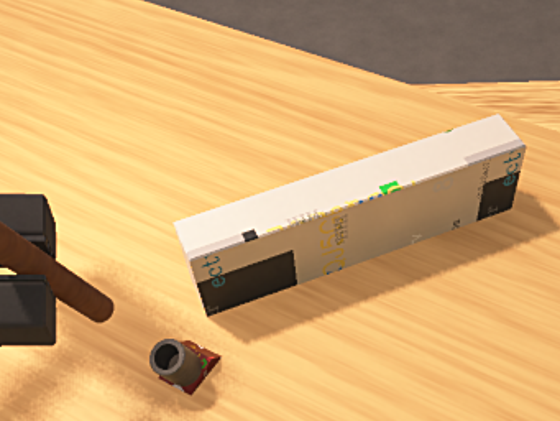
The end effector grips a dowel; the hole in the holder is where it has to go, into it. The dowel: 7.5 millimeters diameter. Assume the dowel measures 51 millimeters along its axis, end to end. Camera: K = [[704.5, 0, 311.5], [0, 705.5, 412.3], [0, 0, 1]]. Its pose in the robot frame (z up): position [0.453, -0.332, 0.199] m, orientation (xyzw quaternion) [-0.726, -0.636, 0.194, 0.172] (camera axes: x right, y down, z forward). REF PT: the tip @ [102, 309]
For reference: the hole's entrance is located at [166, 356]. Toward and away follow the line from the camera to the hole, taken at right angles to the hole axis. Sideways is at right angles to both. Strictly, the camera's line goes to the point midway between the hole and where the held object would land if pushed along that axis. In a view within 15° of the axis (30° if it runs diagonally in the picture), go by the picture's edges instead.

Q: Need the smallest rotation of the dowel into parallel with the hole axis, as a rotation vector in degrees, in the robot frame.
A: [-1, 0, 0]

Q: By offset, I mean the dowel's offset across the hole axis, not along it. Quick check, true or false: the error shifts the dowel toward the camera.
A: True

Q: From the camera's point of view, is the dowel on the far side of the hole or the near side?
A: The near side

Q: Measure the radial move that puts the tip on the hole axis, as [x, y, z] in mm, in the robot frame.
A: [-0.3, -1.8, -0.3]

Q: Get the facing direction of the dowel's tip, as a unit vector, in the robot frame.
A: [-0.26, 0.22, -0.94]

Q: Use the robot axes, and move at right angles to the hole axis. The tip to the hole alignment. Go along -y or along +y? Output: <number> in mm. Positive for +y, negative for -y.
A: -1.8

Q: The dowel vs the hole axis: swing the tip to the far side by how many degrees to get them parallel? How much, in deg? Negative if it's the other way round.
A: 1
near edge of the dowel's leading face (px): [112, 316]
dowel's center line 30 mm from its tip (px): [30, 262]
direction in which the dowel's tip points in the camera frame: [0.25, 0.21, 0.94]
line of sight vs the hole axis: 30°
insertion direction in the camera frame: [0.24, 0.21, 0.95]
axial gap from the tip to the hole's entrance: 42.9 mm
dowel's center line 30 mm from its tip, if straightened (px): [31, 263]
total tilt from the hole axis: 1°
